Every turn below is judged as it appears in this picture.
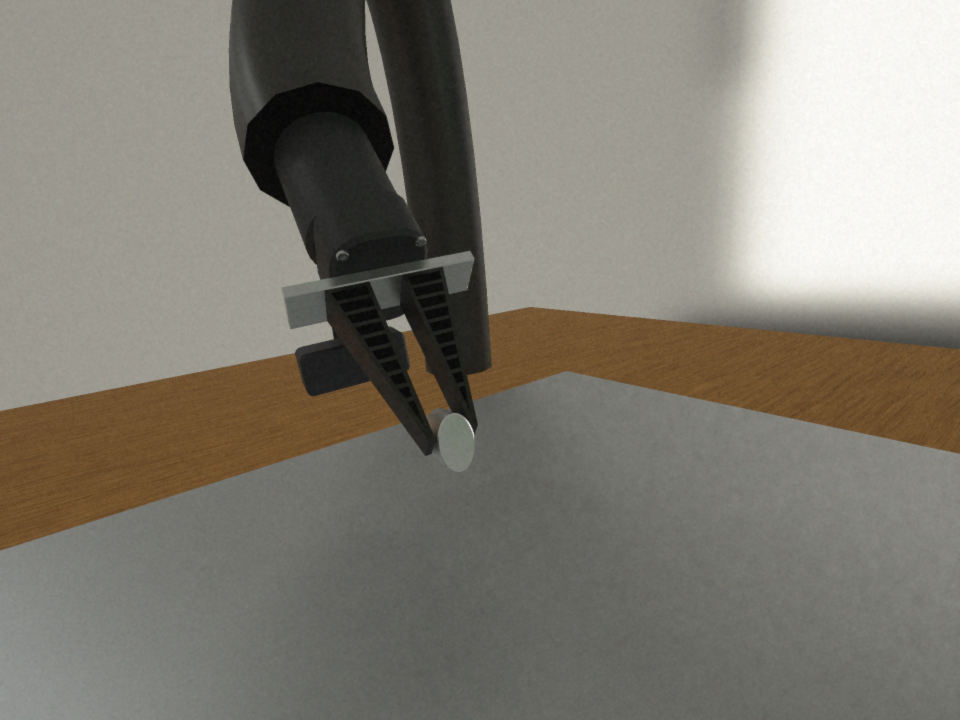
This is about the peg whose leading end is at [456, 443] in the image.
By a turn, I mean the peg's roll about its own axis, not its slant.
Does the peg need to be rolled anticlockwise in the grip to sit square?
yes
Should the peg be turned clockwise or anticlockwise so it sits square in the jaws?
anticlockwise
